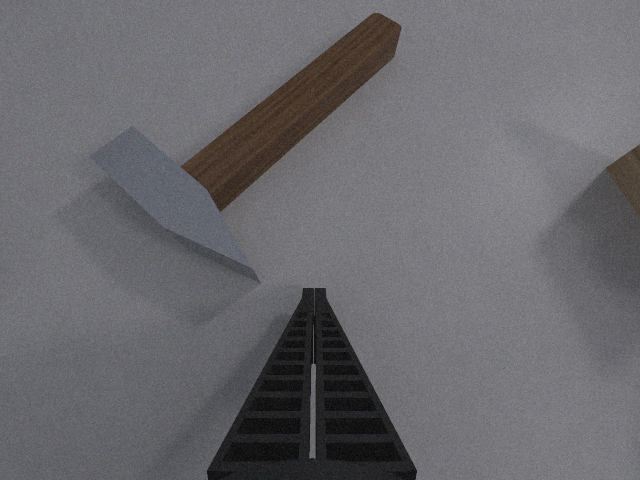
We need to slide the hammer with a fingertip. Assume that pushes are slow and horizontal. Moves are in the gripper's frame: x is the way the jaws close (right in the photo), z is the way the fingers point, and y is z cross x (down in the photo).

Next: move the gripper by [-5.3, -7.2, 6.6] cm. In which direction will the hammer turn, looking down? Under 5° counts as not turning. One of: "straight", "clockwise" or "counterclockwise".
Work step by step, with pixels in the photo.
The push goes from [314, 301] to [229, 142].
In the photo, it goes mostly up.
The center of mass is at [188, 189]. Projected to the push's height, it's at [191, 194].
The push's line passes right of the center of mass.
Pushing up, right of the center of mass, turns it counterclockwise.
Answer: counterclockwise
